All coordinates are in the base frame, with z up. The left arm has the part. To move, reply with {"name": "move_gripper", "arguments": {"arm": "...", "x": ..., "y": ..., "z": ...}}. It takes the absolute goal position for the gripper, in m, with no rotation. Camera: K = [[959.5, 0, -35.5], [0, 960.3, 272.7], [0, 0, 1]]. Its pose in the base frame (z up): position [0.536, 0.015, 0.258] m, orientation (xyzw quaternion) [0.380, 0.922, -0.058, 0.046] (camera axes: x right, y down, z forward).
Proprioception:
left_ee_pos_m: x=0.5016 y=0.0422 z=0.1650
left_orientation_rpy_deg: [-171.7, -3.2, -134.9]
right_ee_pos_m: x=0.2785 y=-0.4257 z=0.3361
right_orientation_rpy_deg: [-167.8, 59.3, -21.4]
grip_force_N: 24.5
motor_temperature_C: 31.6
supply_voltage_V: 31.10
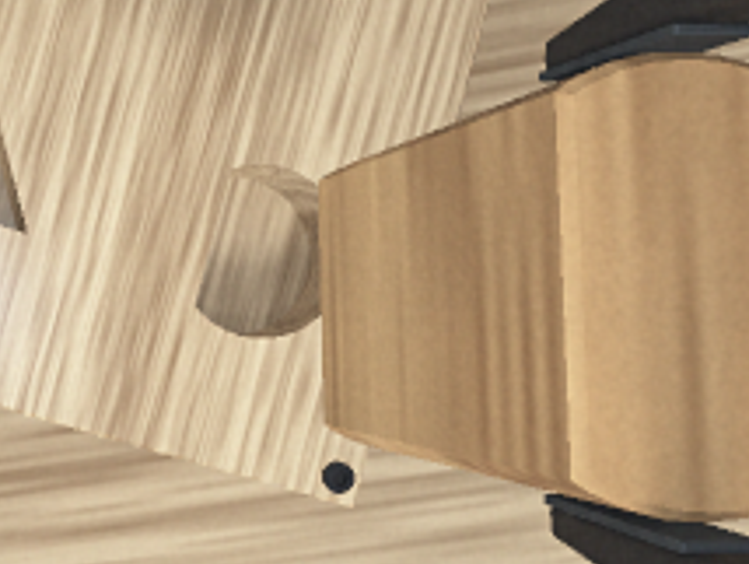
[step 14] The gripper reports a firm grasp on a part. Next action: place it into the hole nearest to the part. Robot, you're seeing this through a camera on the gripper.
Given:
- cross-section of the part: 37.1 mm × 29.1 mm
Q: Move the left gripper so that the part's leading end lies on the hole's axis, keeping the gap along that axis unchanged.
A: {"name": "move_gripper", "arguments": {"arm": "left", "x": 0.4855, "y": 0.0428, "z": 0.1636}}
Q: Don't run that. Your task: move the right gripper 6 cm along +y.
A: {"name": "move_gripper", "arguments": {"arm": "right", "x": 0.2785, "y": -0.3657, "z": 0.3361}}
